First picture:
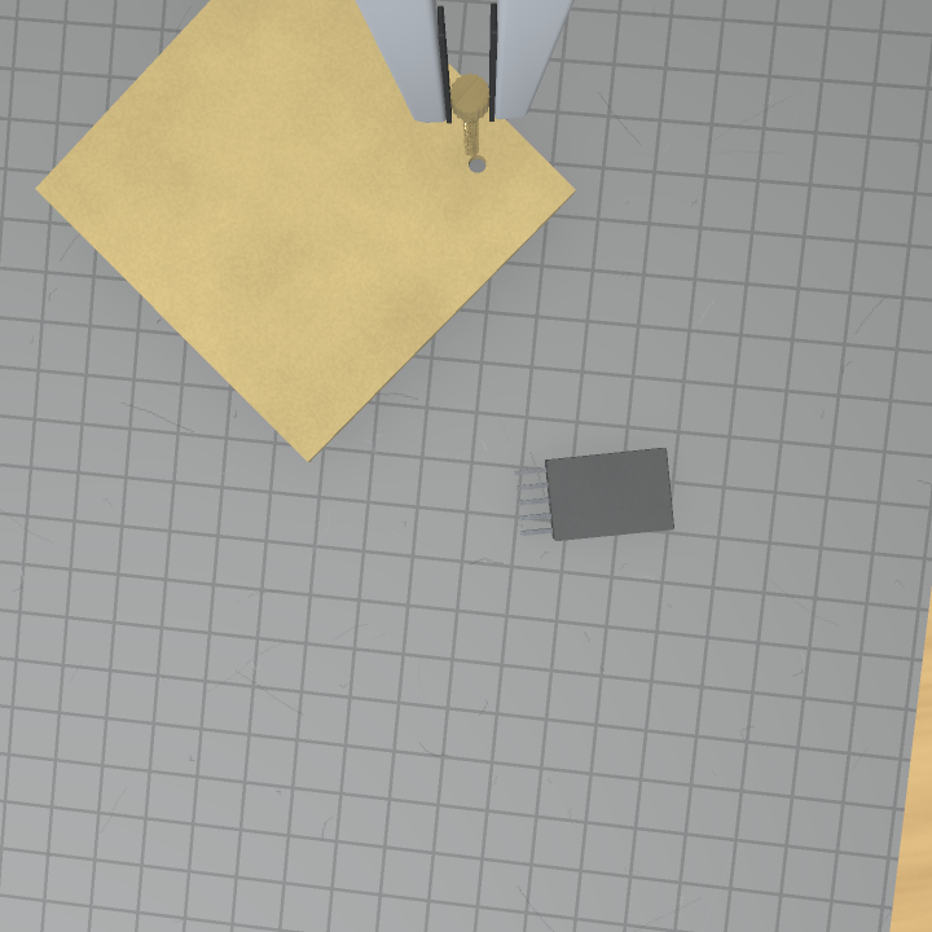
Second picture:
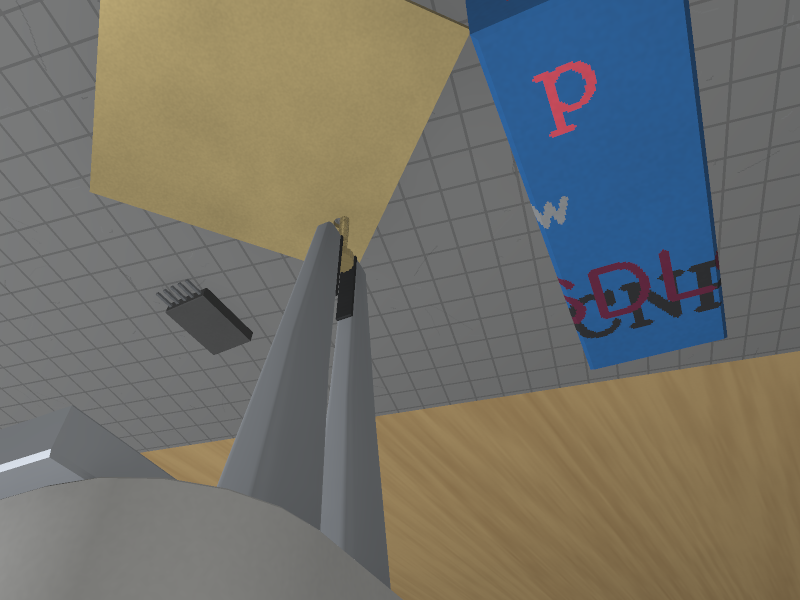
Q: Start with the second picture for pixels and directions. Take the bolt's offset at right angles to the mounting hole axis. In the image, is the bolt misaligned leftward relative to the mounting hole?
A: No
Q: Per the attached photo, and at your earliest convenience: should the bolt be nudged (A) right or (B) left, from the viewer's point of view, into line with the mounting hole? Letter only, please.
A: B
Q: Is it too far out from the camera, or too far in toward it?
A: Too far in toward the camera, 2.3 mm.
